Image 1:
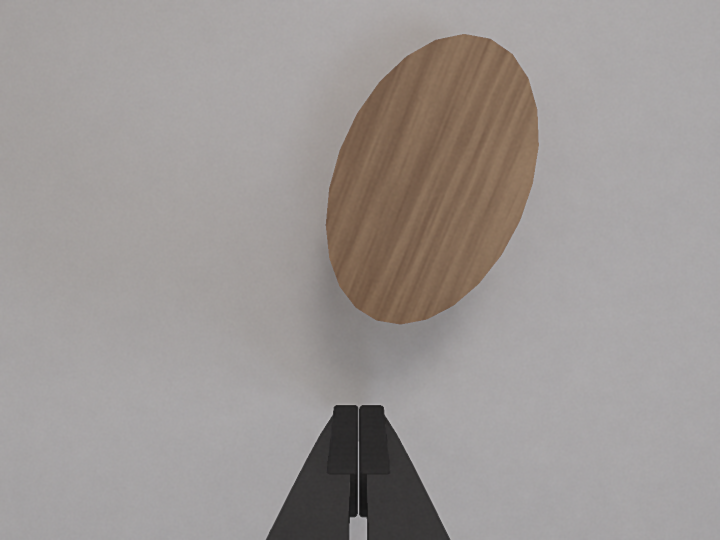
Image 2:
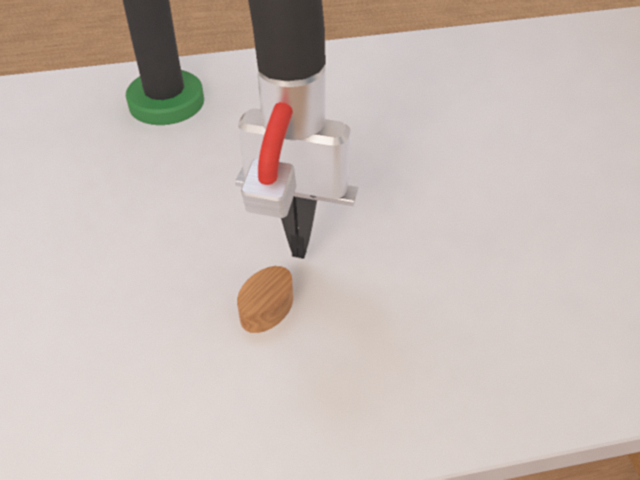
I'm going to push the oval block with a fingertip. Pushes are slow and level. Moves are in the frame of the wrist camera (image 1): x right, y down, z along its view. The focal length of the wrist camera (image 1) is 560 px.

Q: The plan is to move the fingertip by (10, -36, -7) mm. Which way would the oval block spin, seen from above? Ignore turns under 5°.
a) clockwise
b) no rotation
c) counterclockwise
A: b

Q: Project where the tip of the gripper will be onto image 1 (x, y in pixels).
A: (401, 272)
